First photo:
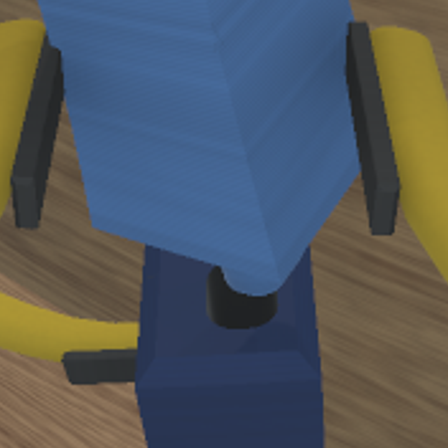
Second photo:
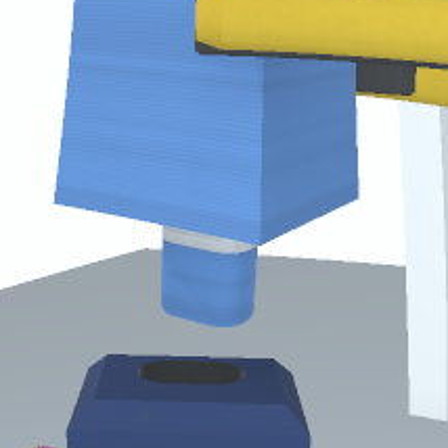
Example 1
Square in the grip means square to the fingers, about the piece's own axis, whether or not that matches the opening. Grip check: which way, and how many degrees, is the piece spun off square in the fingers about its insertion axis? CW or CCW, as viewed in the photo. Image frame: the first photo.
CW 32°

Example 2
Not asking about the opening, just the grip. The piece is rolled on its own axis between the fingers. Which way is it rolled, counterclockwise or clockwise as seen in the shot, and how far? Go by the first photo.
Clockwise, 32°

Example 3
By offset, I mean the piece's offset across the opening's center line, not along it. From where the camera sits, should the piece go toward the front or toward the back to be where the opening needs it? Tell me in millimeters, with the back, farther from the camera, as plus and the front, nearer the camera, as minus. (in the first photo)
+1.6 mm

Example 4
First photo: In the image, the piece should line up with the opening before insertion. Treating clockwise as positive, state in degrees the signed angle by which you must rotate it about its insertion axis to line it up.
-32°

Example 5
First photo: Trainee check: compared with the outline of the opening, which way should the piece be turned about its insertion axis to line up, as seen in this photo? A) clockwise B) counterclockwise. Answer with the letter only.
B

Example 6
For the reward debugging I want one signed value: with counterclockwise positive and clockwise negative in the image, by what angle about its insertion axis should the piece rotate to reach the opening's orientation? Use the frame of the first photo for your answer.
32°

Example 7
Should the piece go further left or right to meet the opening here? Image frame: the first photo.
left

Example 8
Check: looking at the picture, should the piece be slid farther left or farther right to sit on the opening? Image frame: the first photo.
Farther left

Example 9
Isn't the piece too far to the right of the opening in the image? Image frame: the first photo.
Yes

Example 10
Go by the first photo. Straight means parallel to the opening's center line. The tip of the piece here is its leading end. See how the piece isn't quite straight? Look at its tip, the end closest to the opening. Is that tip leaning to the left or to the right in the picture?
Right

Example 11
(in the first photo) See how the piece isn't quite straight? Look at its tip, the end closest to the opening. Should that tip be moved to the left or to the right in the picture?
Left
